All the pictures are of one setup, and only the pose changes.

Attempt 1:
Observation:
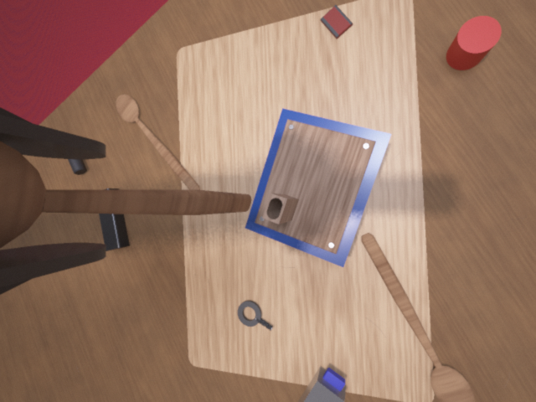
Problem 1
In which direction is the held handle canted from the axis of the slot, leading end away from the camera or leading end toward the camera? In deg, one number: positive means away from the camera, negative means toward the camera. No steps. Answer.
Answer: 0
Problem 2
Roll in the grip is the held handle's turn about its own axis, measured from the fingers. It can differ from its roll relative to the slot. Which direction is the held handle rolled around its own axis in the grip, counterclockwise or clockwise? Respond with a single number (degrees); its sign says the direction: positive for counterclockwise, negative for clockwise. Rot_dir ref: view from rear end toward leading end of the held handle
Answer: -15
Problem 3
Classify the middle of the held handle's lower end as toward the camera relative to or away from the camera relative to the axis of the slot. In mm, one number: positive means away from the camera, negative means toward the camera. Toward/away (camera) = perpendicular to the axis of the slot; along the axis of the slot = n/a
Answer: 15.5

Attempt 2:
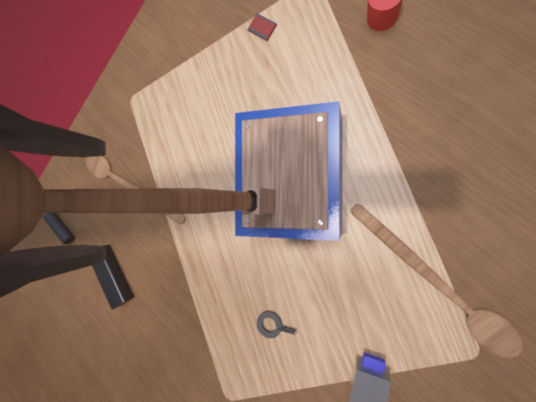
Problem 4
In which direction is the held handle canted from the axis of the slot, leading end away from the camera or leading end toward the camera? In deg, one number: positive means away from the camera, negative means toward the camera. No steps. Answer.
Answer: 0
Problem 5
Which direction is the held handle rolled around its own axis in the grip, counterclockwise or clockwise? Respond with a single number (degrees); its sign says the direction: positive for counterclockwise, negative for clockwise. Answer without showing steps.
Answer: 0
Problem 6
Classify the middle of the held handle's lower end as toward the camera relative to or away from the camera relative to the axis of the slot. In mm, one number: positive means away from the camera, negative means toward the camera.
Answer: 0.0

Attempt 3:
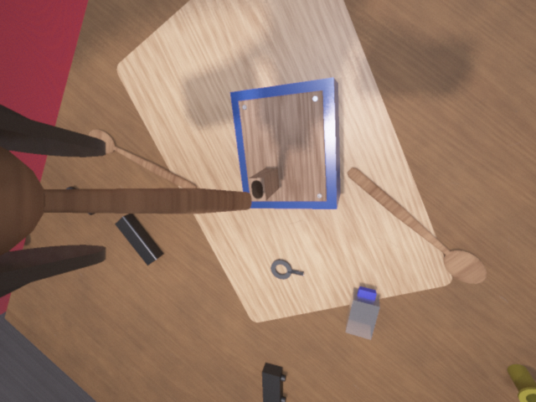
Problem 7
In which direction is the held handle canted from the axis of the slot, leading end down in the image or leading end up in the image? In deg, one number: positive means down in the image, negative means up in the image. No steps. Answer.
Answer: 18
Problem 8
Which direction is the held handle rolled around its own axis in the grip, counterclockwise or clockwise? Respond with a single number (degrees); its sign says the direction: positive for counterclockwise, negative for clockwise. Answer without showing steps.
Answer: 0
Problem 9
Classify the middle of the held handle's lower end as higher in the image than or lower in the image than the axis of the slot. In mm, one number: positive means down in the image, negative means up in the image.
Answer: -0.5

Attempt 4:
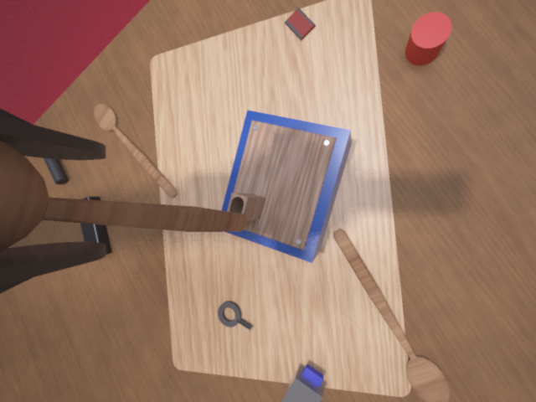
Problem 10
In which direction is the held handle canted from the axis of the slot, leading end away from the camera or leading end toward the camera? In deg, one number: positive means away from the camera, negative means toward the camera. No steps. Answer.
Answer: 3
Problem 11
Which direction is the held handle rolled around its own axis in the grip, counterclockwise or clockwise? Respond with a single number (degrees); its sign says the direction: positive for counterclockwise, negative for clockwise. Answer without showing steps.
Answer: -16
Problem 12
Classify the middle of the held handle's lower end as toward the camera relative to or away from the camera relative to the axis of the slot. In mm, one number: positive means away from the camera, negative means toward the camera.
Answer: -5.5

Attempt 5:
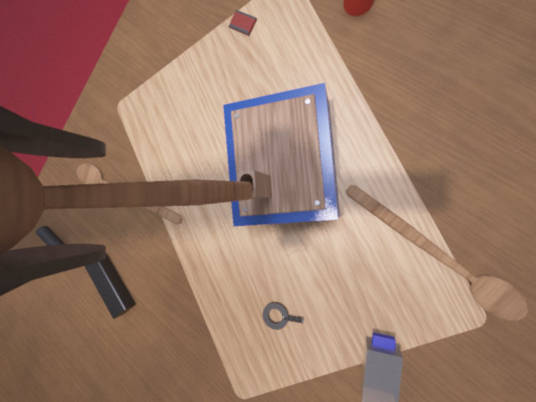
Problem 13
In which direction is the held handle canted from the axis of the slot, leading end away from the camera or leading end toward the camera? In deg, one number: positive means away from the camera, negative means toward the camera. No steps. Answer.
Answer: -1
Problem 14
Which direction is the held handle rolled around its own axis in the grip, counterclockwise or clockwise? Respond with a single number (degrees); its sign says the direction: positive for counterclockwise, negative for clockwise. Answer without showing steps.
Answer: 0
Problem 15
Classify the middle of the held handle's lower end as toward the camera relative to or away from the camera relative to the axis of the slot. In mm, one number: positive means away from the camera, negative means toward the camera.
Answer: -3.9
